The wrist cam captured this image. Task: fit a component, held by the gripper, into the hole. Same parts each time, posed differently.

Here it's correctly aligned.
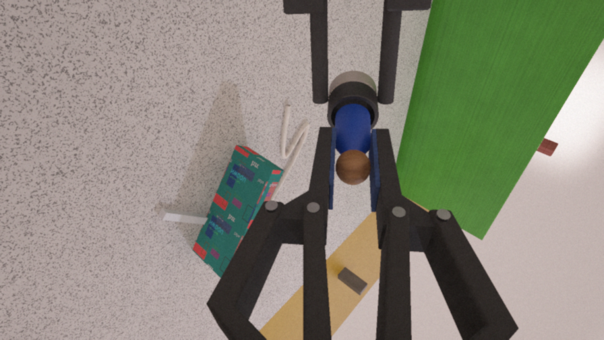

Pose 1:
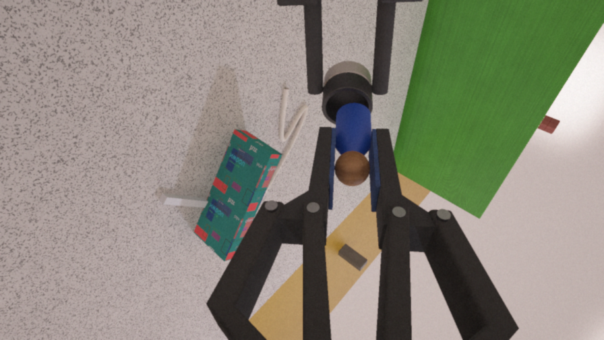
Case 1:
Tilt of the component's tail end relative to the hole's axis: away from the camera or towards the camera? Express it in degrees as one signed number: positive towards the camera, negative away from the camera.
1
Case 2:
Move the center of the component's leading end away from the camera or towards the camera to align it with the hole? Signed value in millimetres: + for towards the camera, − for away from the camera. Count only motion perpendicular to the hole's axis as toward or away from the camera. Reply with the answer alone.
1.1
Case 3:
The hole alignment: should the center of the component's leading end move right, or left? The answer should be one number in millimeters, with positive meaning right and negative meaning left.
-3.4
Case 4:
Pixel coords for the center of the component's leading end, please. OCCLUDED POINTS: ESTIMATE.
(353, 116)
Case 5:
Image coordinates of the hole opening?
(347, 108)
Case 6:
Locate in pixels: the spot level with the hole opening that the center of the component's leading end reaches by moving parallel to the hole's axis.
(353, 109)
